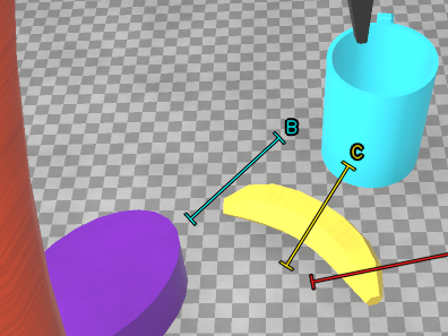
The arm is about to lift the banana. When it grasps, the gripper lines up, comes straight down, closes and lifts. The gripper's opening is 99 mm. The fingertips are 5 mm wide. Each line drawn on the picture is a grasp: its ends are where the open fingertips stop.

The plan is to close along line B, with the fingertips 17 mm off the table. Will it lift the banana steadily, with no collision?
No
